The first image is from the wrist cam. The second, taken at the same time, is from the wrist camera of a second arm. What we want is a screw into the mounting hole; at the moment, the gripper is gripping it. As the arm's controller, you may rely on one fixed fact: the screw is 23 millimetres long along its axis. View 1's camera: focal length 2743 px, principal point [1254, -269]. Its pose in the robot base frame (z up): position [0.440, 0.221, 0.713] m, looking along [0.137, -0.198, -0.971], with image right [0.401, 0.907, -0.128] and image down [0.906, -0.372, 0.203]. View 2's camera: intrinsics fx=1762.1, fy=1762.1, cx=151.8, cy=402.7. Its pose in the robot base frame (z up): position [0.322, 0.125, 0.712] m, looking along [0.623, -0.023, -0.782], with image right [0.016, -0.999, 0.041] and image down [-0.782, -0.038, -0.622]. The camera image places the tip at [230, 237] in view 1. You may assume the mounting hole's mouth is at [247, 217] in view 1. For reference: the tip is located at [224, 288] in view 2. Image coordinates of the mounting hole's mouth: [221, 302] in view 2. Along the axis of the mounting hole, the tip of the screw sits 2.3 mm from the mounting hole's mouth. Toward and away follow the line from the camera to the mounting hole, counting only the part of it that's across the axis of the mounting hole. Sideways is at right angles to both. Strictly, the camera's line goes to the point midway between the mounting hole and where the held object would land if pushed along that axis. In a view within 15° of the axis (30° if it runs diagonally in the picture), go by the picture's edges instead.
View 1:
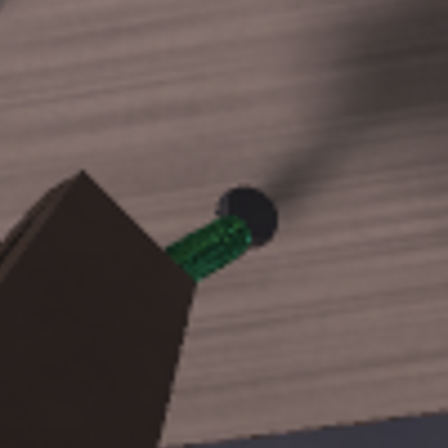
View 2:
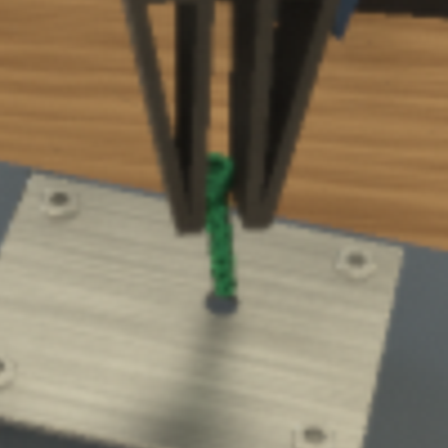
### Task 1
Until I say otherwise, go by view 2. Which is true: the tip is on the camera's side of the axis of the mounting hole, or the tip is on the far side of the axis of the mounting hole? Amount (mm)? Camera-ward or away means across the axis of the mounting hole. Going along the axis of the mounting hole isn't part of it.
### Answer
far side, 0.4 mm
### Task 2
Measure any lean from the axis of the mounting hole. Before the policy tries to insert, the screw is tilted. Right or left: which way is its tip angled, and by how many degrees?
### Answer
Right, 7 degrees
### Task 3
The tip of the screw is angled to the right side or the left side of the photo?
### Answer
It is angled to the right side.
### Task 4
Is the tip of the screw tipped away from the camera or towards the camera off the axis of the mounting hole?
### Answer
away
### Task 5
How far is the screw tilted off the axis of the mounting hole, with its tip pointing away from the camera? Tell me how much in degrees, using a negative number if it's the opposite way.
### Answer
7
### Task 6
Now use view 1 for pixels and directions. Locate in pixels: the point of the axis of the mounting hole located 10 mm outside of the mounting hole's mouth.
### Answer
[170, 276]
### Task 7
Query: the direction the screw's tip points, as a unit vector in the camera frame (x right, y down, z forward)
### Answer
[0.05, -0.06, 1.00]
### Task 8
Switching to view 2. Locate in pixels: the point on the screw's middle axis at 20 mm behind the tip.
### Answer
[215, 183]
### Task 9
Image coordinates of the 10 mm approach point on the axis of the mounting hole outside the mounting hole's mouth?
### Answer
[227, 246]
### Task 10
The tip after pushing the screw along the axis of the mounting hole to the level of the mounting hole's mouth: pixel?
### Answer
[223, 300]
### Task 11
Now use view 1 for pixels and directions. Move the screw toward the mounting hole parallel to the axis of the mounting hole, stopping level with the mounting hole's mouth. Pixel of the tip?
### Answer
[246, 224]
